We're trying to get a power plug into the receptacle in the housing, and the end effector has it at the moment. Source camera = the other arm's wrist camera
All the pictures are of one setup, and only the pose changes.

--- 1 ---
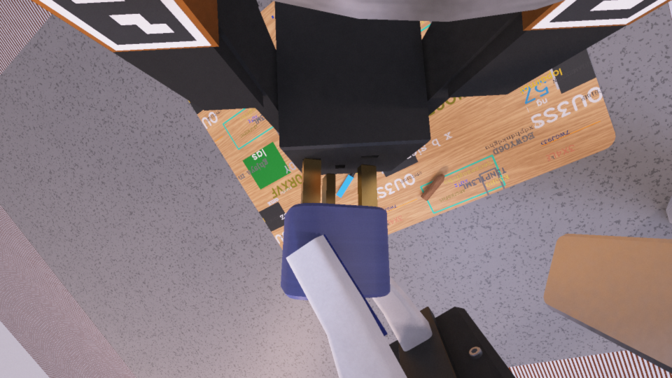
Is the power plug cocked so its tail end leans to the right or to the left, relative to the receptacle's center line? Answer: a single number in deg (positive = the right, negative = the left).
-3
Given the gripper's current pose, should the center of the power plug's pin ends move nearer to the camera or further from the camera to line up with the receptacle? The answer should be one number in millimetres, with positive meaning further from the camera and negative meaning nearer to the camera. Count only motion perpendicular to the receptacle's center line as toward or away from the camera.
0.3
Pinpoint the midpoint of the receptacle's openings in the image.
(340, 163)
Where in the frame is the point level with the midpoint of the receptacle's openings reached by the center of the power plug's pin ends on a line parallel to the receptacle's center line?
(333, 163)

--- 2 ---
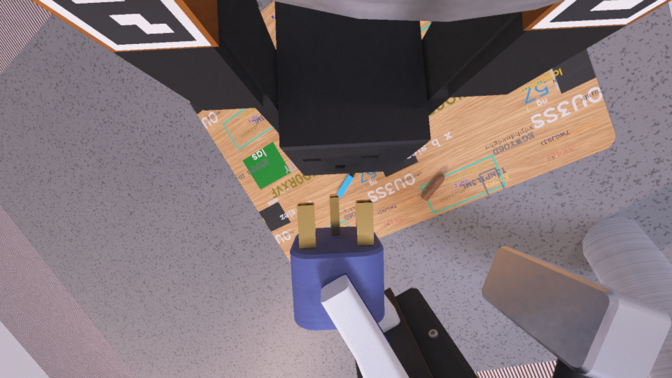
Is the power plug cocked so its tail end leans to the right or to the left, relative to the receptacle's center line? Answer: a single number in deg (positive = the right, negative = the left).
-1
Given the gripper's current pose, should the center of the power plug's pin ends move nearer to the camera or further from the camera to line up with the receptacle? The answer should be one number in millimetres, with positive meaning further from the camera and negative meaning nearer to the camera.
-0.2
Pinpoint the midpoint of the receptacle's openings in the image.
(340, 163)
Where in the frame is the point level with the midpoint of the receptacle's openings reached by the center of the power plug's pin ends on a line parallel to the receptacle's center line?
(332, 164)

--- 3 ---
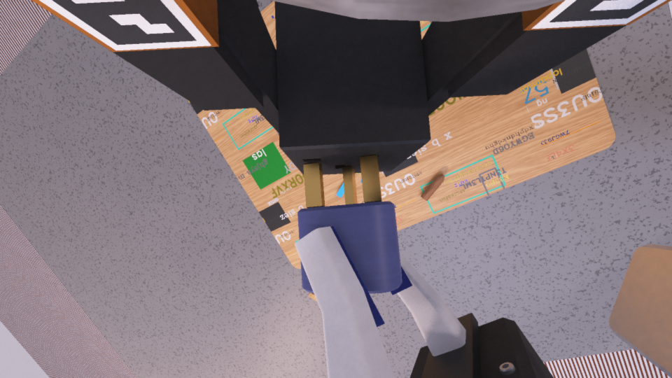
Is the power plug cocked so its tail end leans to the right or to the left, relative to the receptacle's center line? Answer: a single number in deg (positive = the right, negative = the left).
2
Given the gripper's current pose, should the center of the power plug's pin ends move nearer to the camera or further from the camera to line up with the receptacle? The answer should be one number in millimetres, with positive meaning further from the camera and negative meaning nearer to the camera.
0.6
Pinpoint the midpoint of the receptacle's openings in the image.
(340, 163)
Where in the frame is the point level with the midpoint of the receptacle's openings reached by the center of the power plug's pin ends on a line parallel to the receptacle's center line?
(344, 162)

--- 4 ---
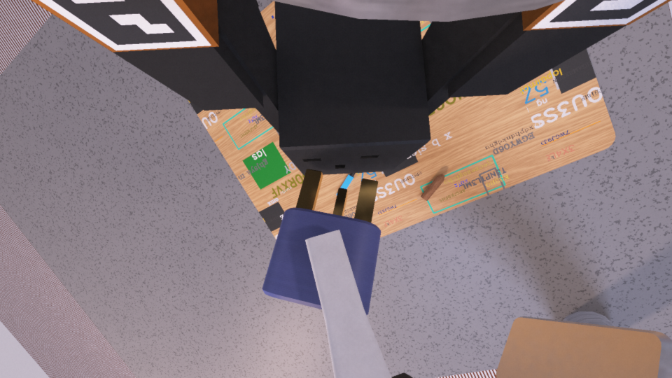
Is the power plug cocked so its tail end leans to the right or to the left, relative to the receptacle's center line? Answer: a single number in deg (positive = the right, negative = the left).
-15
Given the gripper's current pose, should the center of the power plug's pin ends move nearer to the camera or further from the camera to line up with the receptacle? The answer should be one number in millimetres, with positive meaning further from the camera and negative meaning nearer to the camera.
-3.0
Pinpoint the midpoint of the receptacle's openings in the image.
(340, 163)
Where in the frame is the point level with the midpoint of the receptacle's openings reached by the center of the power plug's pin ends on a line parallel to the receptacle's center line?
(341, 164)

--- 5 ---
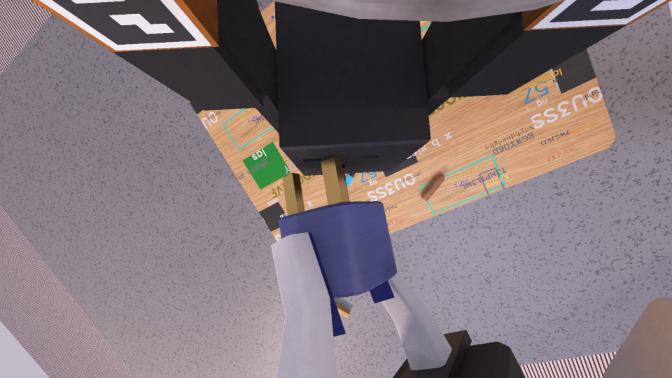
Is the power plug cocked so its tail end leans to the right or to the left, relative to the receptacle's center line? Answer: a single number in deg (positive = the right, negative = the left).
7
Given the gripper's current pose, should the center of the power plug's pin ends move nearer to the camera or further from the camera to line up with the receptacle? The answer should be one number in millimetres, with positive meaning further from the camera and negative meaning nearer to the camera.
-1.6
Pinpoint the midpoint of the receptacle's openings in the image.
(340, 163)
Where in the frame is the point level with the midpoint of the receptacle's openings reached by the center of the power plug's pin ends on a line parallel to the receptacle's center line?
(324, 165)

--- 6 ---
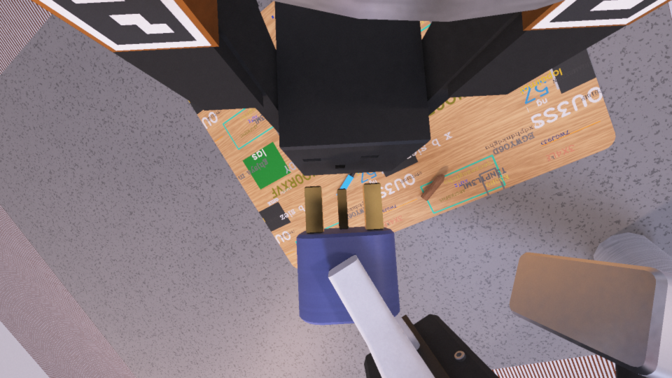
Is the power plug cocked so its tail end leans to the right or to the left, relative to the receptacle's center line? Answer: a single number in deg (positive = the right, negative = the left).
0
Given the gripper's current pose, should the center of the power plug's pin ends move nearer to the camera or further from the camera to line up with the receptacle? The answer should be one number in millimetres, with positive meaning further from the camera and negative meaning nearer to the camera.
0.0
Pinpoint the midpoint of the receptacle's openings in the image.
(340, 163)
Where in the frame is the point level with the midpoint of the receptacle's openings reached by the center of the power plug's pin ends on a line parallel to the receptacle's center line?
(340, 163)

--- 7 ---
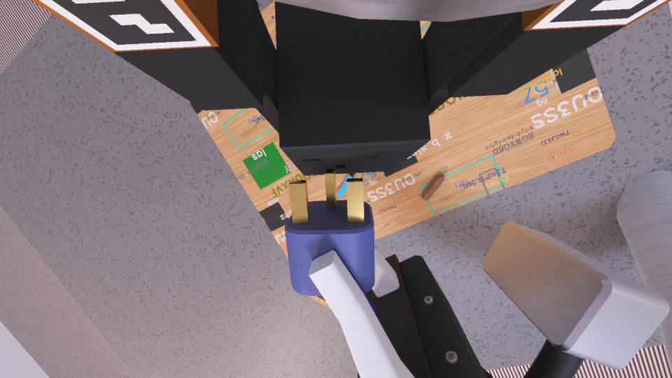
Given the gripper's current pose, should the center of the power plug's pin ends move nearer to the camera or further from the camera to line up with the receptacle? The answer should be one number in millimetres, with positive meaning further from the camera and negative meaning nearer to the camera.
-0.2
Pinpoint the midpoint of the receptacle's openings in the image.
(340, 163)
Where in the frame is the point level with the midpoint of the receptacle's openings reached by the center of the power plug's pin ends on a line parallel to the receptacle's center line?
(327, 164)

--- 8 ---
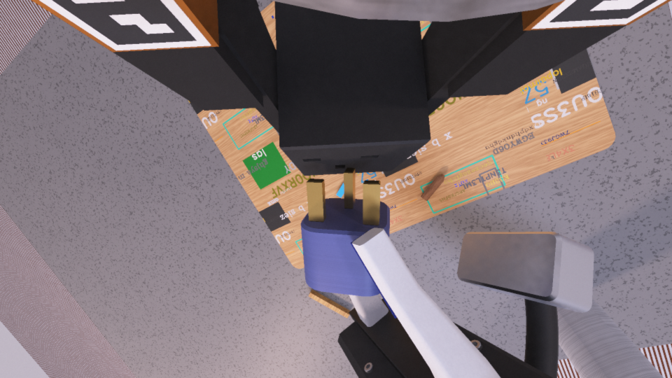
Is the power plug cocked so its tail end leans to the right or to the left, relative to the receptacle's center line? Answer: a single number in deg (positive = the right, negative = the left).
-2
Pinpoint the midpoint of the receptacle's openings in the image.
(340, 163)
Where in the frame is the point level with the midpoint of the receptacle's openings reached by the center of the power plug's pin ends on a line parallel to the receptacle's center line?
(346, 163)
